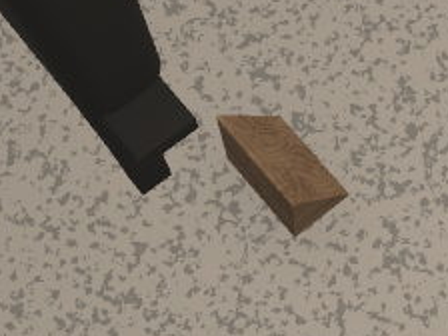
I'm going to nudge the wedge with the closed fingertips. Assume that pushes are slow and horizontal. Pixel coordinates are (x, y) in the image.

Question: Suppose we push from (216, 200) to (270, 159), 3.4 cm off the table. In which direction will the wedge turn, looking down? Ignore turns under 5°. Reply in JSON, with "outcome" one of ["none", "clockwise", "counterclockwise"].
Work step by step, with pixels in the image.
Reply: In the image, it goes mostly right.
The center of mass is at (278, 170). Projected to the push's height, it's at (277, 156).
The push's line passes through the center of mass.
Pushing right, through the center of mass, slides it with almost no turn.
Answer: {"outcome": "none"}
